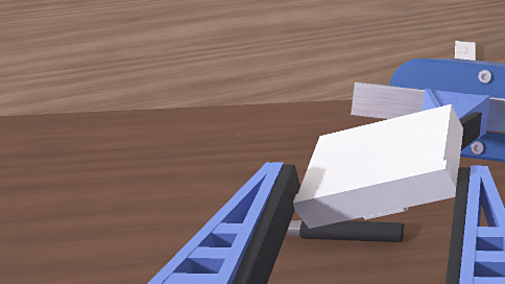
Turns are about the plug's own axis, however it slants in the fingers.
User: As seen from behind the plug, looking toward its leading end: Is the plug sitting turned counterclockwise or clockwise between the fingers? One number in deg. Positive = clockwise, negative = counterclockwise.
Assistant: -18.8
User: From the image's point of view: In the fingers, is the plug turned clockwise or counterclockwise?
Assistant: Counterclockwise
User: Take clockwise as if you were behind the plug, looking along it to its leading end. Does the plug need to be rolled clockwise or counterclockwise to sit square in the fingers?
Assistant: Clockwise
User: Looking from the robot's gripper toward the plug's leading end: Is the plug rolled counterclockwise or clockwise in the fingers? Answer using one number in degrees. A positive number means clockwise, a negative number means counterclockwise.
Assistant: -18.8
